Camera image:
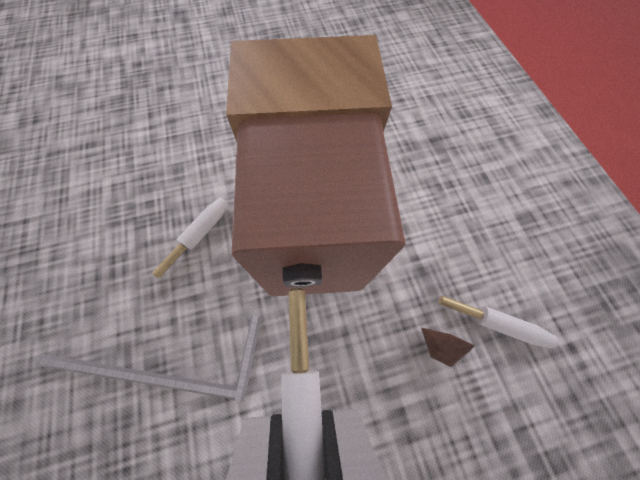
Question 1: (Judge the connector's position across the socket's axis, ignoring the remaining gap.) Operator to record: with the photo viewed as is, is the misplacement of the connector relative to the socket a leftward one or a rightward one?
Leftward
